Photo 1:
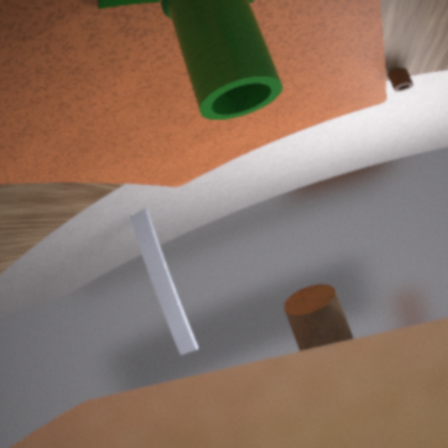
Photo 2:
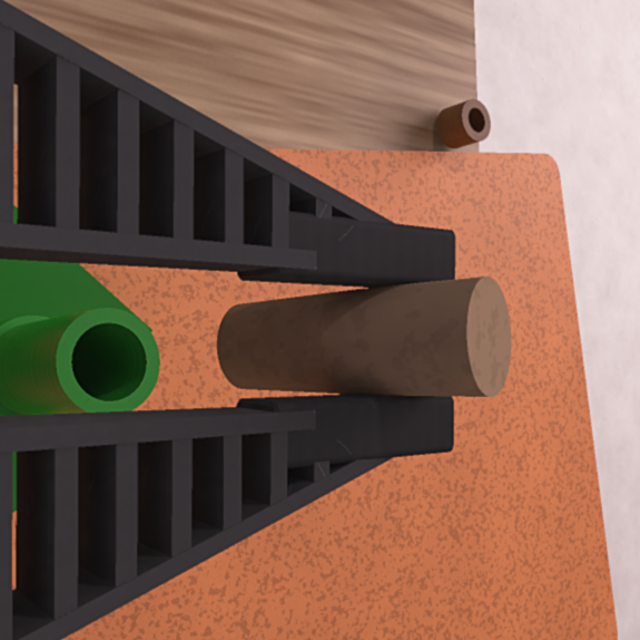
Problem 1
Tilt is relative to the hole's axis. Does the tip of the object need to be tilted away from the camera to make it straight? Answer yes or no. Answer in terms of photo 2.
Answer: yes

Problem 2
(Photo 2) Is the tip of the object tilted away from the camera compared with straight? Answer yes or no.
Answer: no

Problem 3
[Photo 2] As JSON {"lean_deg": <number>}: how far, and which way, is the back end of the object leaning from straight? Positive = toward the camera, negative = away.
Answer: {"lean_deg": -20}

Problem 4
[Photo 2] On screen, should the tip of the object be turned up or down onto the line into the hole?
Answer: down

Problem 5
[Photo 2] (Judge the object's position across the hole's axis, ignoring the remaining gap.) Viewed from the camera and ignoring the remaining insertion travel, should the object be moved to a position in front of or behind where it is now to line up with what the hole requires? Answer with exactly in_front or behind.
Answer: behind

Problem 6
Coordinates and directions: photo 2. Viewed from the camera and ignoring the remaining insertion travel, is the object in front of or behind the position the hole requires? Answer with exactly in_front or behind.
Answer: in_front

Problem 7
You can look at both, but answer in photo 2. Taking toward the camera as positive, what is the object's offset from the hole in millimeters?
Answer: 3.4 mm
